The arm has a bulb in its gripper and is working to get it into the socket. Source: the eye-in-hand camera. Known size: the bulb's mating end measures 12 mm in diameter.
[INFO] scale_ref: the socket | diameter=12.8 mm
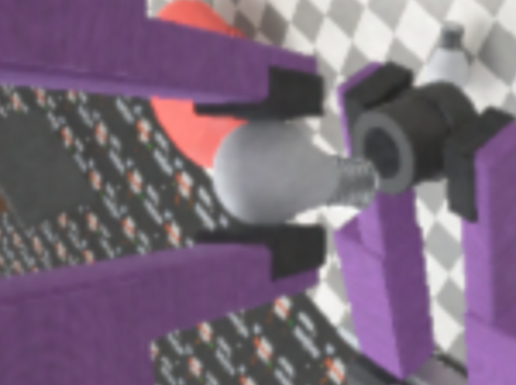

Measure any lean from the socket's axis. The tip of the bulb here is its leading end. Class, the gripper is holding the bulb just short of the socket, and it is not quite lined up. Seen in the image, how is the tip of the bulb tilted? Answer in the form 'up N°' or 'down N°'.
down 24°
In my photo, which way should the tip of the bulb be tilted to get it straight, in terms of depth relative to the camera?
Toward the camera
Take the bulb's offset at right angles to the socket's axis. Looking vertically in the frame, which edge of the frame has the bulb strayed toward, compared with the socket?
The bottom edge
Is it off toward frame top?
No
